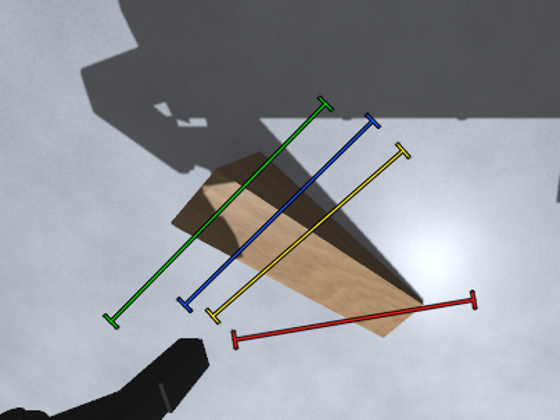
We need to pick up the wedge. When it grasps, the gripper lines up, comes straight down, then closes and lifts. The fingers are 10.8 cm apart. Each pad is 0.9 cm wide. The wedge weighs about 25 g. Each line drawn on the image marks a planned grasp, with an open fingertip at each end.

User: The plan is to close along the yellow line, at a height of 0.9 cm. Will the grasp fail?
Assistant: No.
